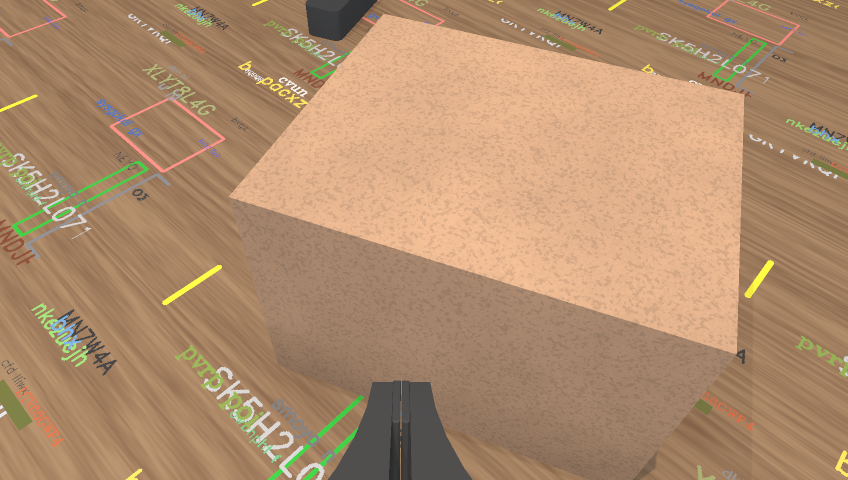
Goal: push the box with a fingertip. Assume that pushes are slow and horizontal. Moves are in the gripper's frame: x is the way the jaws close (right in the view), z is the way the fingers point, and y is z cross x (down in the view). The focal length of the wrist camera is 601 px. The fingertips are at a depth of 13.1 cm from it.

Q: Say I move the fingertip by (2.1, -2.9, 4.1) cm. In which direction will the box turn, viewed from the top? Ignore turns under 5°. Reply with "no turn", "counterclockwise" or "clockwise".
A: no turn
